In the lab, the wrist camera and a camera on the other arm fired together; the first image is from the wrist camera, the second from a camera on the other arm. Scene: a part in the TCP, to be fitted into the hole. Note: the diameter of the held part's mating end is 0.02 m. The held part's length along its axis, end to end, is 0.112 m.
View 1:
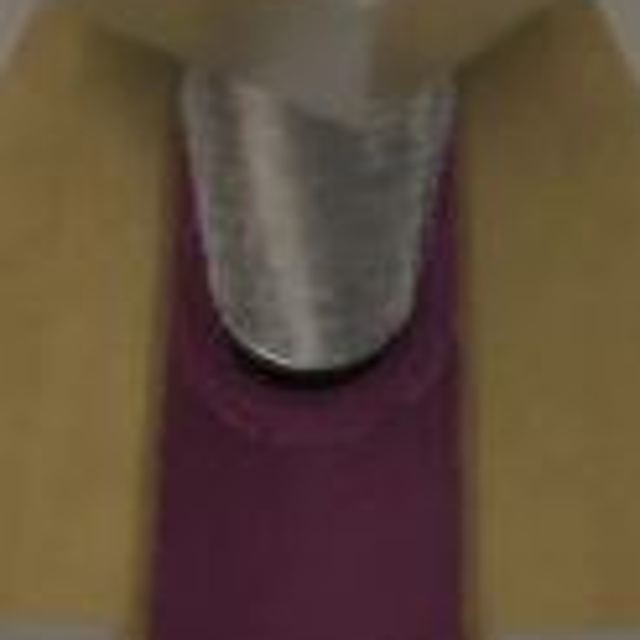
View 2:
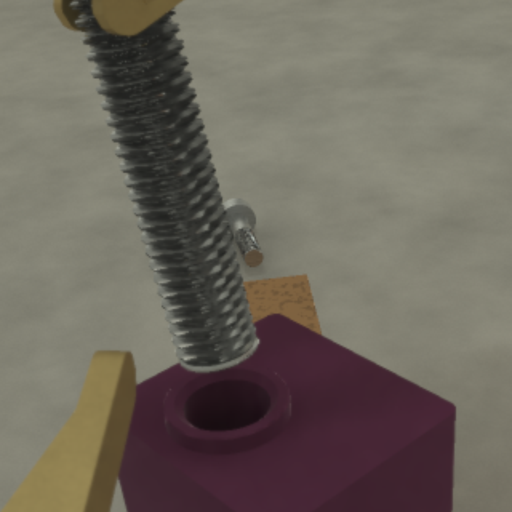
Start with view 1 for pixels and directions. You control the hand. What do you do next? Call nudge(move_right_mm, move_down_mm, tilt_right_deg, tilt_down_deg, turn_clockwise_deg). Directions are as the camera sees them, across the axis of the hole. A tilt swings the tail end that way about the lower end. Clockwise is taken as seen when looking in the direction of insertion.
nudge(-2.5, -1.3, -8, 3, 0)
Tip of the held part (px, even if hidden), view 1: [314, 272]
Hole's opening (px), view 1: [305, 285]
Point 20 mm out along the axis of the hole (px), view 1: [274, 239]
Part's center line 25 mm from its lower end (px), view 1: [316, 193]
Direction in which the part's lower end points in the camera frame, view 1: [0.04, 0.43, 0.90]
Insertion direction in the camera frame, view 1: [0.18, 0.39, 0.90]
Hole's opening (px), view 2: [226, 398]
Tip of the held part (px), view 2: [218, 352]
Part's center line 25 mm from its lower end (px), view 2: [192, 255]
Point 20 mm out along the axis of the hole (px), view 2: [215, 328]
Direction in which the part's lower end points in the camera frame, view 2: [0.19, 0.84, 0.51]
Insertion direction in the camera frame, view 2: [0.07, 0.80, 0.59]
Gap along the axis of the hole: 11 mm
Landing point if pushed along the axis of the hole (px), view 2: [224, 391]
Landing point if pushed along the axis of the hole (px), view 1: [330, 296]
